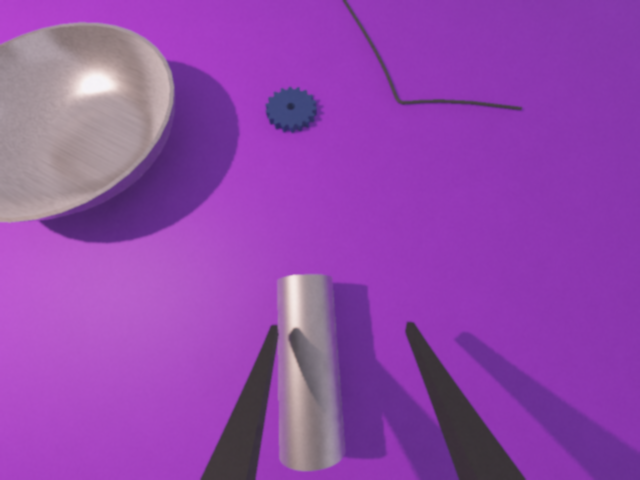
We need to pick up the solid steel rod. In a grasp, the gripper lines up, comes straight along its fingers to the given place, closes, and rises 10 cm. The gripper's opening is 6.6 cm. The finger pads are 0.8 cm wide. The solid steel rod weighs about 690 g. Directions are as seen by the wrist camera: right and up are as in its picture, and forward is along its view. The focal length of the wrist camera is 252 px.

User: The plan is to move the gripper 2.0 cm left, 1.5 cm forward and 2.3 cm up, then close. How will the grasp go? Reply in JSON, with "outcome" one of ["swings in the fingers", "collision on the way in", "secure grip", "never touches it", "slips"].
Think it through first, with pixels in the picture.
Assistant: Open fingertips: (247, 279) and (361, 277)
Their height above the table: 3.3 cm
Way in: clear.
The fingers overlap it by 0.6 cm from their tips.
They meet a corner or a slope.
That's too steep for friction to hold.
Answer: {"outcome": "slips"}
